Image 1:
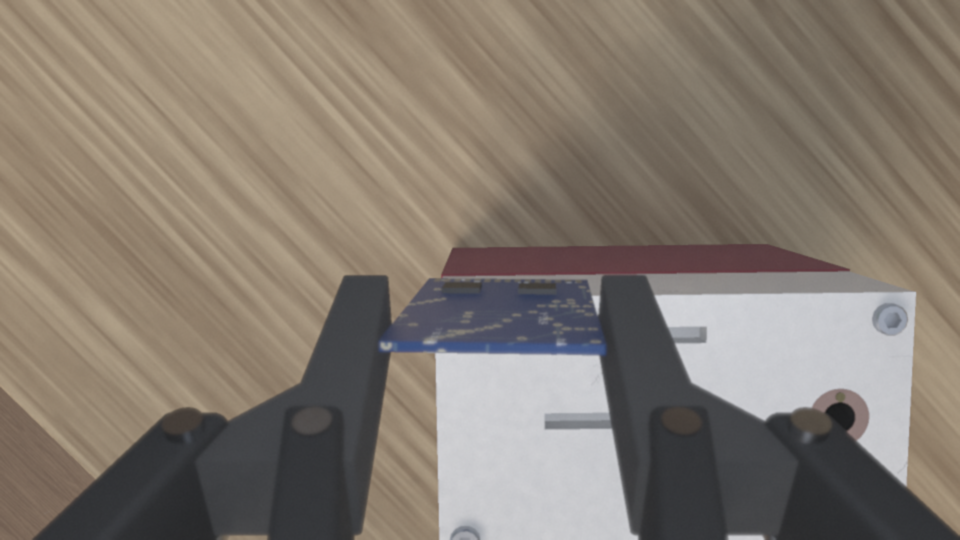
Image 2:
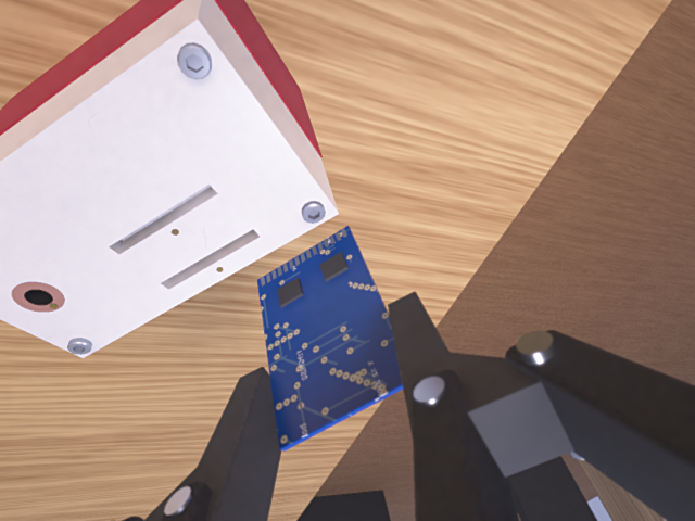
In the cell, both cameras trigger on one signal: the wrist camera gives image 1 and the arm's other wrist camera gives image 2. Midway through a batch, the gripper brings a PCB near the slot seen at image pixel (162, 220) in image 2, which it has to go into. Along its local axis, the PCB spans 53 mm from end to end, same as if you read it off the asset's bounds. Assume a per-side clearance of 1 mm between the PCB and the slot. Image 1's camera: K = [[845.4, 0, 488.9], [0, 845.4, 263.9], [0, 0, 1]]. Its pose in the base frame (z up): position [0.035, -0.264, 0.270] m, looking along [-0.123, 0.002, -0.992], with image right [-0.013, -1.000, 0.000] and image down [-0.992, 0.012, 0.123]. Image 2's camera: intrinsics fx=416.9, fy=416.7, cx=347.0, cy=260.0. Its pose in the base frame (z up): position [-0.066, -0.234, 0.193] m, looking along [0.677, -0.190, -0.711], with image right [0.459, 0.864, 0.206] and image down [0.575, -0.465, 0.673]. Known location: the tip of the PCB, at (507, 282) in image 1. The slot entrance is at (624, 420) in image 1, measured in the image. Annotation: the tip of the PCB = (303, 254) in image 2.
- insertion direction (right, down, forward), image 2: [-0.21, -0.67, 0.71]
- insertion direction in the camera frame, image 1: [0.00, -0.12, 0.99]

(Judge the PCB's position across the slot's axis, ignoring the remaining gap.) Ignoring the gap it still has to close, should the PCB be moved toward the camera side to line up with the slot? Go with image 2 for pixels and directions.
Yes

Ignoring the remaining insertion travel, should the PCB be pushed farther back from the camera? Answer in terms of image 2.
No.

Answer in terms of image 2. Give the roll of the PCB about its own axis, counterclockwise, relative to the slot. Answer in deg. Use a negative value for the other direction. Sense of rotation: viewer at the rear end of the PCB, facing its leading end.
-1
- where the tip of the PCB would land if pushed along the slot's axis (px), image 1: (507, 279)

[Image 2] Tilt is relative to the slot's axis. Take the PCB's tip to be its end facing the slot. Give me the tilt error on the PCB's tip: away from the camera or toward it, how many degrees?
Away from the camera, 4°

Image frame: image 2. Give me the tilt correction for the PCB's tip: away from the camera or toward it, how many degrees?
Toward the camera, 4°
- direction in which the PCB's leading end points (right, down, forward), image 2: [-0.25, -0.62, 0.74]
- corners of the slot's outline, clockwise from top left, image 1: (544, 413), (705, 411), (705, 427), (544, 429)

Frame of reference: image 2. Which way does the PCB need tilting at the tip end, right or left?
Right

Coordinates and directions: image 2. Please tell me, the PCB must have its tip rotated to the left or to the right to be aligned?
To the right.

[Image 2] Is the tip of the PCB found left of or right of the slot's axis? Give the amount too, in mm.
right, 38 mm

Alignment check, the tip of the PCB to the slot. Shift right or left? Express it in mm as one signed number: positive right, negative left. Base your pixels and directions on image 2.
-38
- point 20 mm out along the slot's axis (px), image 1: (641, 453)
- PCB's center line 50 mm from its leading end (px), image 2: (344, 402)
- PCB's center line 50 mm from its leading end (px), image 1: (492, 343)
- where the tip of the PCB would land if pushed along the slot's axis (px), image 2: (301, 245)
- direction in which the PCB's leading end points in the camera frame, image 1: [0.07, -0.15, 0.99]

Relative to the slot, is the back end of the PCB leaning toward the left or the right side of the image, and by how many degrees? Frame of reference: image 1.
Toward the left side, 4 degrees

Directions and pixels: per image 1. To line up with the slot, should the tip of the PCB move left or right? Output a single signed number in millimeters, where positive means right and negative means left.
25

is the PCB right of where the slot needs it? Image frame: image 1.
no
